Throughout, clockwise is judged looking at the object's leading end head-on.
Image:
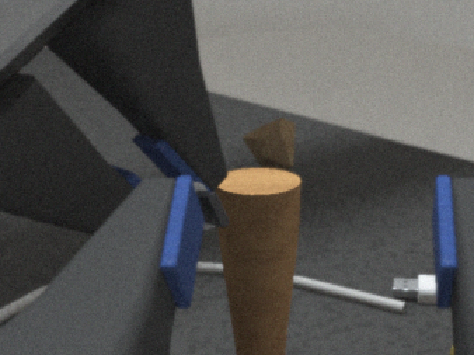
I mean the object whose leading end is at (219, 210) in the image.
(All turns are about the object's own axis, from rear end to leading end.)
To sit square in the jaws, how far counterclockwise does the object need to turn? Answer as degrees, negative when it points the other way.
+19
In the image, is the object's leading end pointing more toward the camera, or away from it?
toward
